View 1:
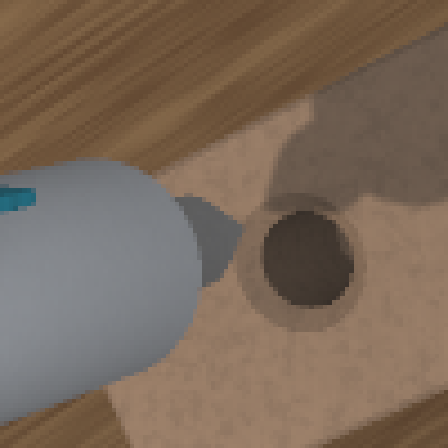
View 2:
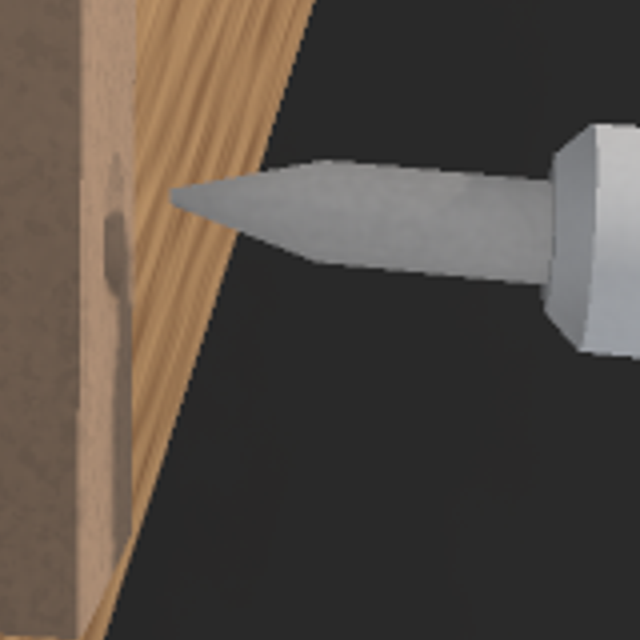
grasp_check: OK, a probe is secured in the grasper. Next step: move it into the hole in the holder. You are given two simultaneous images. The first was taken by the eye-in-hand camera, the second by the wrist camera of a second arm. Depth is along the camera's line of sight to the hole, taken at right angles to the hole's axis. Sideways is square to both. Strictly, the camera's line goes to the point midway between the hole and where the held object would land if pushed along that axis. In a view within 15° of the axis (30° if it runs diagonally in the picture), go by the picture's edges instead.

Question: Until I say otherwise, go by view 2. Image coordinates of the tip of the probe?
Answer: [169, 196]
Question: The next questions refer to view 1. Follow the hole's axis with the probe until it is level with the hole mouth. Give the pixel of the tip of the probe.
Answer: [254, 222]
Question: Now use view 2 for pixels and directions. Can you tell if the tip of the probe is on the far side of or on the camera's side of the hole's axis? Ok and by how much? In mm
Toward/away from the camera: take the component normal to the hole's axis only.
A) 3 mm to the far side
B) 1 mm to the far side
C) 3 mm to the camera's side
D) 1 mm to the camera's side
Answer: A
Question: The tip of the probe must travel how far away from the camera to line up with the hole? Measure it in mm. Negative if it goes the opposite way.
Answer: -3
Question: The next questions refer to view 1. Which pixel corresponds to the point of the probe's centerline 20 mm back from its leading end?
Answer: [121, 261]
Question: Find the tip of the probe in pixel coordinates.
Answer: [237, 228]
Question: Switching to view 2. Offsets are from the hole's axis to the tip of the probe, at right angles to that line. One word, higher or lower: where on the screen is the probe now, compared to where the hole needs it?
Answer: higher
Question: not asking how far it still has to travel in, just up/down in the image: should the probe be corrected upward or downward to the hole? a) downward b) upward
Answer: a
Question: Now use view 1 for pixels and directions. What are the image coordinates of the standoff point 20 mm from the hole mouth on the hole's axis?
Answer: [176, 313]
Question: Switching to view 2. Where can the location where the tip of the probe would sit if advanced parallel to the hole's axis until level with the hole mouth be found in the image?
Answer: [122, 194]
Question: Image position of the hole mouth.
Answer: [114, 232]
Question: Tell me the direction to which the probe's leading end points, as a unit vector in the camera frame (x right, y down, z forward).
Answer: [-0.98, -0.07, 0.20]
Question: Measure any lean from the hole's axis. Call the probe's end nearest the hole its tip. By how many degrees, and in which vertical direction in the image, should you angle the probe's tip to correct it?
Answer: 3° down
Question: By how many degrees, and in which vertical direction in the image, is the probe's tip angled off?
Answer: 3° up
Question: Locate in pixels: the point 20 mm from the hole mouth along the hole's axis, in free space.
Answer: [469, 246]
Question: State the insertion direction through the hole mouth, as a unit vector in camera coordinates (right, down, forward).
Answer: [-0.98, -0.01, 0.22]
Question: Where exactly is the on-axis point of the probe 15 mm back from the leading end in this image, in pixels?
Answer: [429, 221]
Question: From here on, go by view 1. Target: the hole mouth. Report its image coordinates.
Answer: [299, 262]
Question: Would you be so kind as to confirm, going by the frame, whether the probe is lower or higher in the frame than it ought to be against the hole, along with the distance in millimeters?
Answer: Higher, 4 mm
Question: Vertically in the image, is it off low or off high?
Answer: High
